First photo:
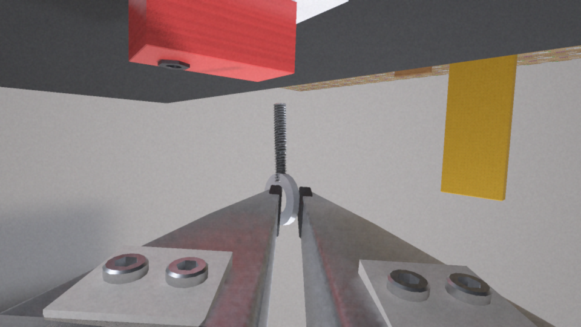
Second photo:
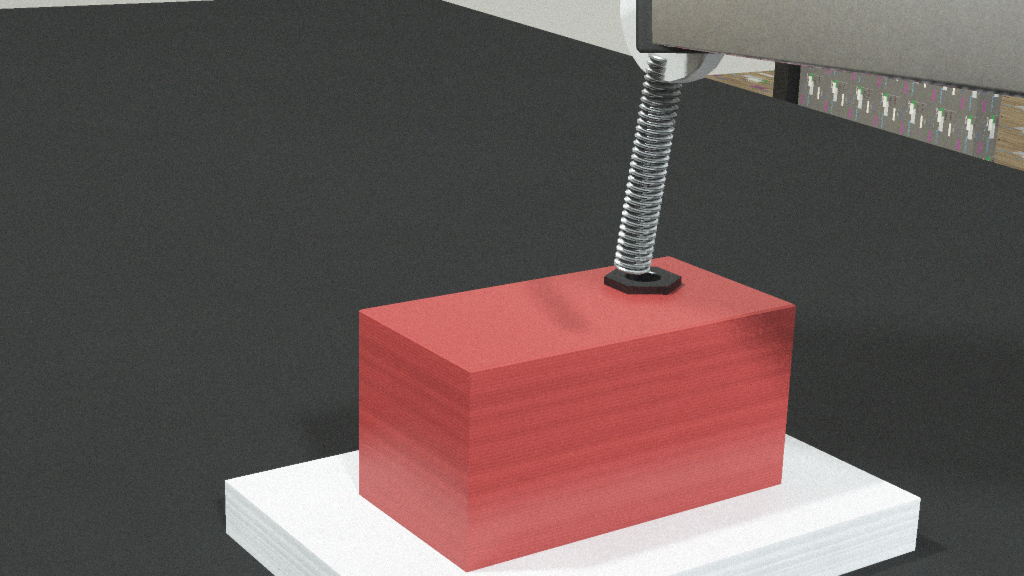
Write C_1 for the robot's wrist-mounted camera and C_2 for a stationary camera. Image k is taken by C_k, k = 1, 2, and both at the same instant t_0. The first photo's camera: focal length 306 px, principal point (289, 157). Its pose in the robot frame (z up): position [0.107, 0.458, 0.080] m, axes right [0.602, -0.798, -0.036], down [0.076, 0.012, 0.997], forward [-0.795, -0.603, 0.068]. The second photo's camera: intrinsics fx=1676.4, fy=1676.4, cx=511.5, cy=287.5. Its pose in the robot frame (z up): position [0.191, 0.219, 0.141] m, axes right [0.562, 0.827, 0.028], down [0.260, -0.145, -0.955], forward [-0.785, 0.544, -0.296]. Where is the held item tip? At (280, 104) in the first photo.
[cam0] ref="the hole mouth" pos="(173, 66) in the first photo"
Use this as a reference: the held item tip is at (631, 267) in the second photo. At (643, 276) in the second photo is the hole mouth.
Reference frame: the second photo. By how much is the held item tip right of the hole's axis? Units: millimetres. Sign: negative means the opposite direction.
-2.0

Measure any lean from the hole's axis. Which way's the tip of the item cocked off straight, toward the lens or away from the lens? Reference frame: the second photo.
Away

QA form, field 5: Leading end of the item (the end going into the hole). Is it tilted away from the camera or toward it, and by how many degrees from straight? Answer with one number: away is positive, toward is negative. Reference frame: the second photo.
4°

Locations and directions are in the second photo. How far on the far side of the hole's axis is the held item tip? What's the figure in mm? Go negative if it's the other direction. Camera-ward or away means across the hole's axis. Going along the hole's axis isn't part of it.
-52.8
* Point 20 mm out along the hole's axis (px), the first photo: (173, 108)
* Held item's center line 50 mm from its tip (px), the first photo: (281, 217)
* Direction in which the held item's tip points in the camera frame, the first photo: [-0.01, -1.00, 0.05]
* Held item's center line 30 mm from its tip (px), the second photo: (662, 84)
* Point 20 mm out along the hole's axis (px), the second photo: (648, 173)
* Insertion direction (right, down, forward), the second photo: [-0.03, 0.95, 0.30]
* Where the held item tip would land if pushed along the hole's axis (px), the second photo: (626, 369)
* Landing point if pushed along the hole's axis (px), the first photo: (281, 65)

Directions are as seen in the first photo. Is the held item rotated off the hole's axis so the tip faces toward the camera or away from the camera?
Away

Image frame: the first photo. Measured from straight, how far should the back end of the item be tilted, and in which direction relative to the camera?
7°, away from the camera
